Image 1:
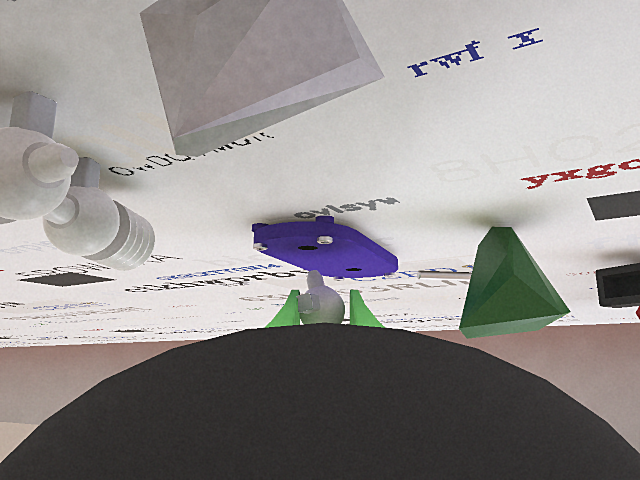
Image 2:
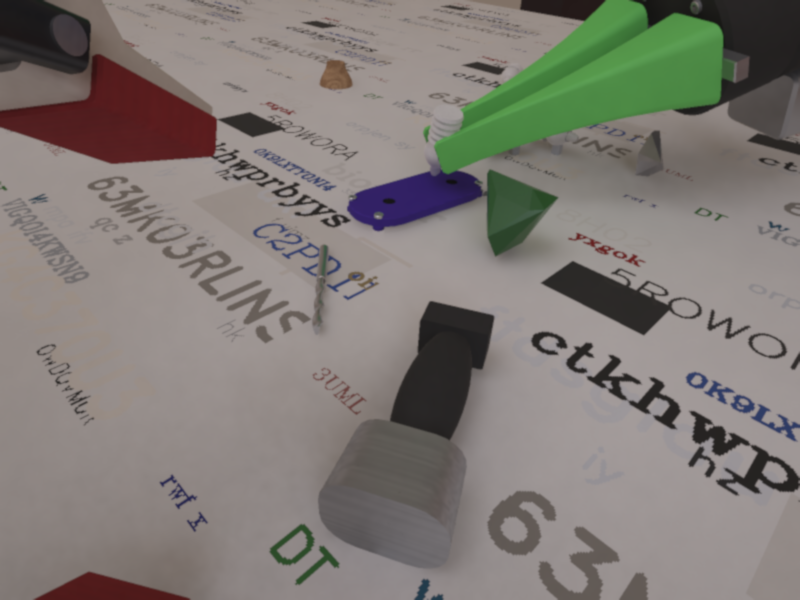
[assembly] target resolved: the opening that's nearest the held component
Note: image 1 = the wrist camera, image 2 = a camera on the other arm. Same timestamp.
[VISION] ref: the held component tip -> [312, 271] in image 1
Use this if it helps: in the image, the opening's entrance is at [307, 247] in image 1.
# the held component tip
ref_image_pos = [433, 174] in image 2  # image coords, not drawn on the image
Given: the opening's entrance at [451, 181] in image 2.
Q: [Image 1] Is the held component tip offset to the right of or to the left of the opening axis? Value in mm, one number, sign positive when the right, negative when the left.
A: +2
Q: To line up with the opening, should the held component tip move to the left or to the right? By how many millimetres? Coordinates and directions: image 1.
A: Left, 2 mm
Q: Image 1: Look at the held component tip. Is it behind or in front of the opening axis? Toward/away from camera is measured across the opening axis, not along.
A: Behind
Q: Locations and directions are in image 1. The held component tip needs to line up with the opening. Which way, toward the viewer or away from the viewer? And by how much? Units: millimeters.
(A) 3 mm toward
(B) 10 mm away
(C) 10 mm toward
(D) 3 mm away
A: C
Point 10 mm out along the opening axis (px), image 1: [307, 282]
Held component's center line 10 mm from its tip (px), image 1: [320, 303]
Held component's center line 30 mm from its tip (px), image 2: [448, 116]
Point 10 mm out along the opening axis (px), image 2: [453, 162]
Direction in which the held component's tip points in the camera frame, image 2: [-0.15, 0.65, 0.74]
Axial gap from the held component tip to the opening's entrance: 5 mm
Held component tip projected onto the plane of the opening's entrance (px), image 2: [433, 184]
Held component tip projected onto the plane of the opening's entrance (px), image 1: [312, 255]
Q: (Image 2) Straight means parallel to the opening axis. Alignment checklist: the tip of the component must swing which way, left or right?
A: right
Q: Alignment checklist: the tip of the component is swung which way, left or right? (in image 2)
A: left
